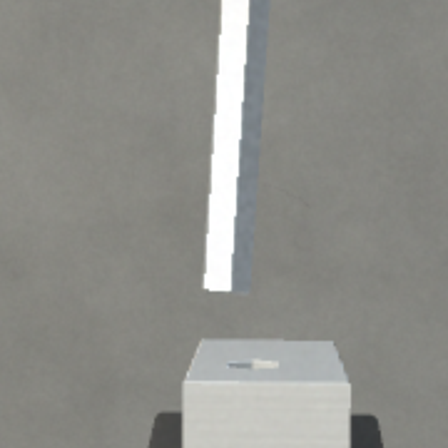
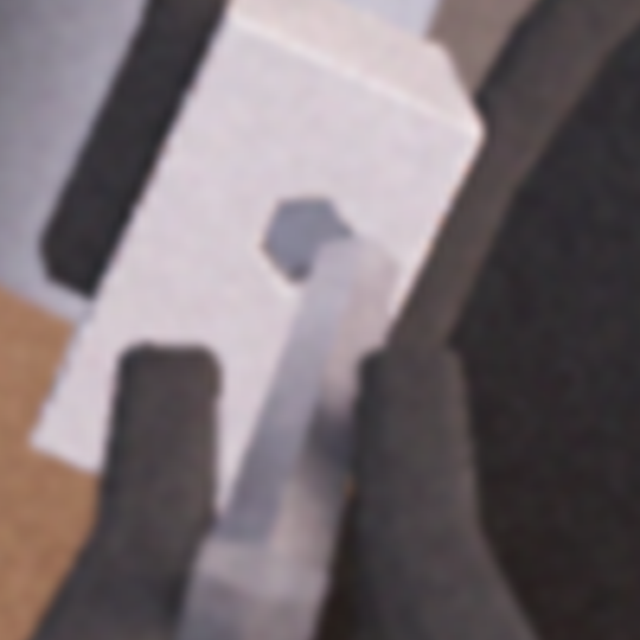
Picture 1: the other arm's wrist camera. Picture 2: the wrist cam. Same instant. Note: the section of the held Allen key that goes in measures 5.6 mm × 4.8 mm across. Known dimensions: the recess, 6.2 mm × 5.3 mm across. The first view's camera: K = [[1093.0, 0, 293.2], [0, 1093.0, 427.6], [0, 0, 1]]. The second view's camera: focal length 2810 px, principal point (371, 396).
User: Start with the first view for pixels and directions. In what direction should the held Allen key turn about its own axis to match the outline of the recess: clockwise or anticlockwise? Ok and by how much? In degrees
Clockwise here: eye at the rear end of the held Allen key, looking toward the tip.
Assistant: Clockwise, 10 degrees
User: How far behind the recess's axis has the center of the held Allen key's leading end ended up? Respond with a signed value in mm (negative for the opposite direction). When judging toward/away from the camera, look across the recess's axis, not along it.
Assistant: -0.6
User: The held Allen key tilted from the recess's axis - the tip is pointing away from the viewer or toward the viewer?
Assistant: Toward
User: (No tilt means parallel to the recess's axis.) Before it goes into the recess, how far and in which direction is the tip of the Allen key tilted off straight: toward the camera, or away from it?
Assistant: 5° toward the camera
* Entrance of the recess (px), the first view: (252, 364)
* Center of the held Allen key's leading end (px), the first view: (225, 293)
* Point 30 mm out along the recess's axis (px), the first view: (254, 77)
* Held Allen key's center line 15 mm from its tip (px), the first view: (235, 150)
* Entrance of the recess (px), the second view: (305, 242)
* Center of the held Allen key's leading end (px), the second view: (356, 276)
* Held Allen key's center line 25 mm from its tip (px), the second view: (319, 394)
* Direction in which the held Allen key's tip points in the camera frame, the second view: [0.07, -0.28, 0.96]
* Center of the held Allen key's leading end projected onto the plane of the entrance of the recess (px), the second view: (353, 253)
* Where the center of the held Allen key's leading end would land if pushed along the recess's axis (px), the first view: (225, 365)
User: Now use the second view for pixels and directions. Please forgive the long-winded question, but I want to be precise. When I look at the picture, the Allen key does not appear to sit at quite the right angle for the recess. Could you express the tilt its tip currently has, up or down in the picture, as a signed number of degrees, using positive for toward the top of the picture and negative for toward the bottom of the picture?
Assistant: +3°
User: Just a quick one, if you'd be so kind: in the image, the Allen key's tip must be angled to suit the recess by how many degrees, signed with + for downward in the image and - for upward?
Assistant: +3°
